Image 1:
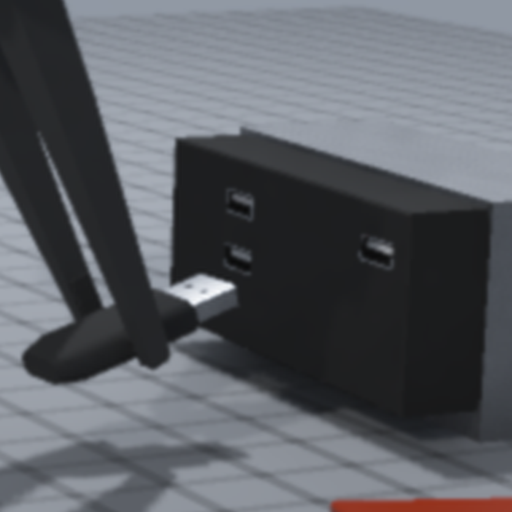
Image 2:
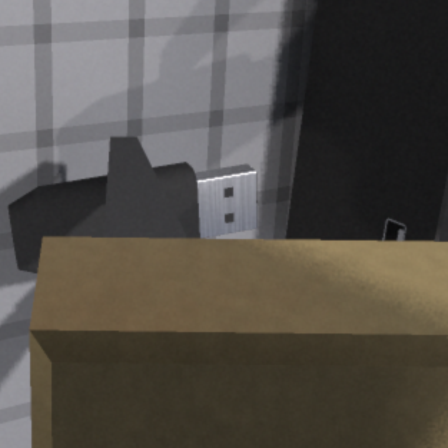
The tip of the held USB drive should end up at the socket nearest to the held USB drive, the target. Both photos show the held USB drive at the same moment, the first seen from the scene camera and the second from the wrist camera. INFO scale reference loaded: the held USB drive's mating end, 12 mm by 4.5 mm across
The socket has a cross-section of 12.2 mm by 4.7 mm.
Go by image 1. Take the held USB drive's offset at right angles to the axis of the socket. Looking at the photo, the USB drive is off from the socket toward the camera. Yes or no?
No
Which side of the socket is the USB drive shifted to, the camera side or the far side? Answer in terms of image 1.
The far side, 13.4 mm.
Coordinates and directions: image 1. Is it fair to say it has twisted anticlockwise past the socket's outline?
No
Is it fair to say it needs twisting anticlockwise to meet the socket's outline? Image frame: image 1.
Yes
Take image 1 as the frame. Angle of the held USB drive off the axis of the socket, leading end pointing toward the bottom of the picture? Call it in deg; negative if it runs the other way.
-17
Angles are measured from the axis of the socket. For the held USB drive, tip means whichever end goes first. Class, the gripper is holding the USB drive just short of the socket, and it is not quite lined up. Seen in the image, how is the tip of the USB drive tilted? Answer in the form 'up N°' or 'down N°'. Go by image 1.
up 17°
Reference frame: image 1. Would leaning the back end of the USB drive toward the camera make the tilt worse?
Yes
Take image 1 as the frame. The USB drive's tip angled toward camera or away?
away
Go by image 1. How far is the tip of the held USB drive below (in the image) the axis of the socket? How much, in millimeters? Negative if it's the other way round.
+5.7
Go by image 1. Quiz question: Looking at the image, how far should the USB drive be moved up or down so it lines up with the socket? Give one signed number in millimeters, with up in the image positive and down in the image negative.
+5.7 mm
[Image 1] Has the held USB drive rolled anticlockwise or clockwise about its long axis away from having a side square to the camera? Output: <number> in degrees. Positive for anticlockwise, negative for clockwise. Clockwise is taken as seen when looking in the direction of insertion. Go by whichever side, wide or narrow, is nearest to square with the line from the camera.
-25
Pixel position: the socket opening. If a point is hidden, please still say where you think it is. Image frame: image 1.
(376, 251)
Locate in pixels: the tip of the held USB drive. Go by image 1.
(219, 289)
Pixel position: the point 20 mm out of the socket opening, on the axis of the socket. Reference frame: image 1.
(291, 257)
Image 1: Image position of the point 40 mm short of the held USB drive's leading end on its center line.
(65, 357)
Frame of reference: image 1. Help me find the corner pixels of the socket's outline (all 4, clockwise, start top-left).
(362, 235), (392, 245), (391, 268), (361, 257)
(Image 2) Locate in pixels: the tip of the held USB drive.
(253, 196)
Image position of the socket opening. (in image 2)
(391, 251)
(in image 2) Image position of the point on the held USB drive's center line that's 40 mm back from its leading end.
(48, 231)
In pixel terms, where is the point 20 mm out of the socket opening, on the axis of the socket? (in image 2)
(314, 263)
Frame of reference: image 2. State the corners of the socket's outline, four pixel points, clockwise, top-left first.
(387, 219), (405, 226), (395, 283), (377, 275)
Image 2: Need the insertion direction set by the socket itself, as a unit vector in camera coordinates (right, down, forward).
[0.90, -0.10, 0.43]
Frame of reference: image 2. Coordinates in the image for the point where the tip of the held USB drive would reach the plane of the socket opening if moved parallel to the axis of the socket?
(370, 184)
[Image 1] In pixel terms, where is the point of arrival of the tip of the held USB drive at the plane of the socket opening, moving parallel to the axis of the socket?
(346, 281)
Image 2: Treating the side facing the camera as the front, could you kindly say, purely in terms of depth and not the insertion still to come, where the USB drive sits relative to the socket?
Behind it
